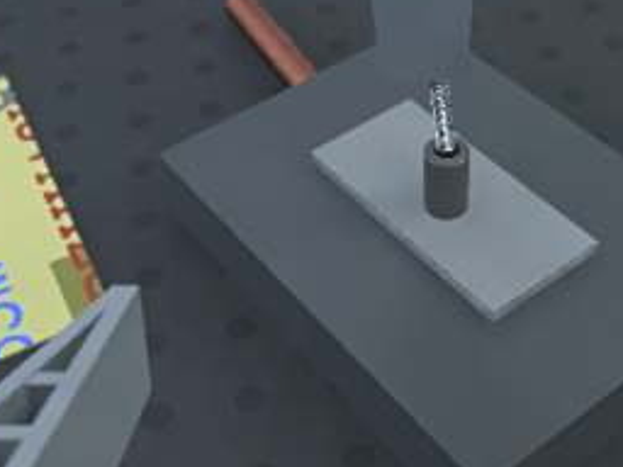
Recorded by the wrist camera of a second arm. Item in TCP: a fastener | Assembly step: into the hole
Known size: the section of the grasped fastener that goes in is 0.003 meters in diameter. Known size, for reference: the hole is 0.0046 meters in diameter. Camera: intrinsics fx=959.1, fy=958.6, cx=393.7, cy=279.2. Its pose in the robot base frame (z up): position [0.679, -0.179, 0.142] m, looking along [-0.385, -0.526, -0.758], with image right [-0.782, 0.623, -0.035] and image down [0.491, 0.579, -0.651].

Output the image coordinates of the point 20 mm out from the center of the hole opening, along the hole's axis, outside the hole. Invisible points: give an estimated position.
(447, 50)

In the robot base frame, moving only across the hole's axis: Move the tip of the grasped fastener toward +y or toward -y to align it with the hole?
-y

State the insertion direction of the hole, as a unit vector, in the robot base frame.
[0.00, 0.00, -1.00]

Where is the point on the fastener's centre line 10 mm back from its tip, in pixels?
(441, 96)

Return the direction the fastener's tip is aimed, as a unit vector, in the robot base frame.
[-0.04, 0.07, -1.00]

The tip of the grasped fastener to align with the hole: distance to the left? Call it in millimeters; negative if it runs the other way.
-0.1

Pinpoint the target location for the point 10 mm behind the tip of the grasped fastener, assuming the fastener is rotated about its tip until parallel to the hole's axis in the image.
(446, 97)

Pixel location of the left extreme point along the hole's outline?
(433, 149)

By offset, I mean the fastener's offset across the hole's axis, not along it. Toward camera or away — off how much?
4.0 mm toward the camera.

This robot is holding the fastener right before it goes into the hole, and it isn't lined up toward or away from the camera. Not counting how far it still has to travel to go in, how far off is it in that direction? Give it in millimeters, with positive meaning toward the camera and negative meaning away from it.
+4.0 mm

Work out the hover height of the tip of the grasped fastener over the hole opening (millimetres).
4.2 mm

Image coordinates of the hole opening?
(446, 149)

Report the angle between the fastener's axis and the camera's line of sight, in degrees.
50°

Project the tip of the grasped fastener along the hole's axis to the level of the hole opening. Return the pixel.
(445, 165)

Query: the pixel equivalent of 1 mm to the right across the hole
5.9

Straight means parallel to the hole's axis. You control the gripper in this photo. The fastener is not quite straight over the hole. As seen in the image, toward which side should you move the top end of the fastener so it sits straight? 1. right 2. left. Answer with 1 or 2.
1

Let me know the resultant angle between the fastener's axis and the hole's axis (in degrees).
5°
